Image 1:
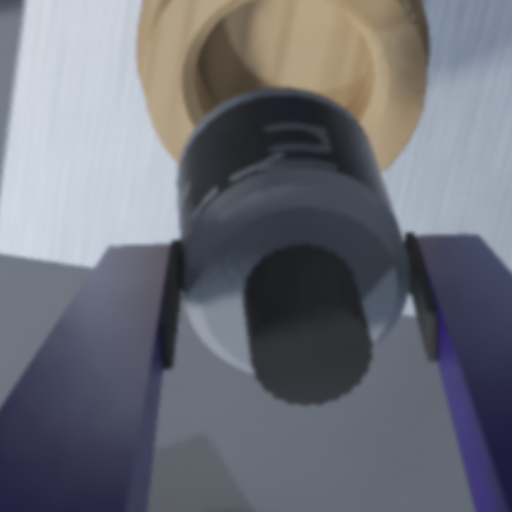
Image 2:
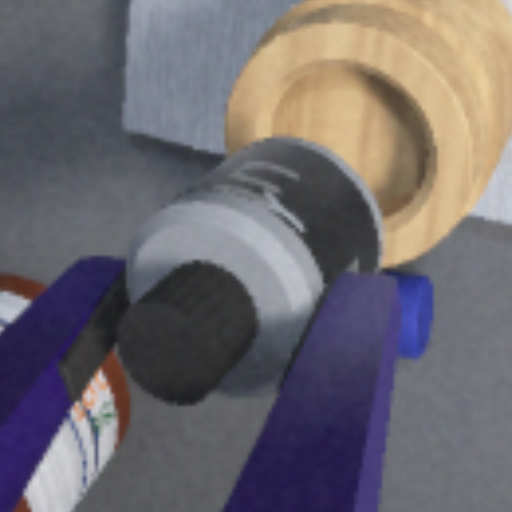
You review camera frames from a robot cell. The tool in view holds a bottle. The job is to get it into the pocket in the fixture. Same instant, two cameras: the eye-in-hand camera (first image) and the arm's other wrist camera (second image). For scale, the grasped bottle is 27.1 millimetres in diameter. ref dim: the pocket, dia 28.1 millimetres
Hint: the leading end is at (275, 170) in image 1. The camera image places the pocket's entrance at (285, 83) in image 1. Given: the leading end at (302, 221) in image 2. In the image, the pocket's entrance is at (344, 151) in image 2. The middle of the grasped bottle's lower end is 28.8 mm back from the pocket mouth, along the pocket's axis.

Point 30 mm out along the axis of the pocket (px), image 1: (292, 169)
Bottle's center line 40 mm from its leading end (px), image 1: (310, 345)
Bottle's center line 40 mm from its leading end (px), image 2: (172, 348)
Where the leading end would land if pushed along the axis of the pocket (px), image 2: (357, 148)
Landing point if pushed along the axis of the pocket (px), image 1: (270, 87)
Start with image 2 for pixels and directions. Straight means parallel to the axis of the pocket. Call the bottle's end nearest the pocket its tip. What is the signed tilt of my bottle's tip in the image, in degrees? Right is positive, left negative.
4°
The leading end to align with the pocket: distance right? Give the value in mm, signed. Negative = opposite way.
-2.4
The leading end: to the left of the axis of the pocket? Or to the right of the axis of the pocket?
Right
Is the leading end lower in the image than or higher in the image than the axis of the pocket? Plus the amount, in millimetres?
Higher, 0.6 mm
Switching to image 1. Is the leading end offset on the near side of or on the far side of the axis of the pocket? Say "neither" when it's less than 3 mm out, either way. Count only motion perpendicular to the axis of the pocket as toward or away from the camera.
neither
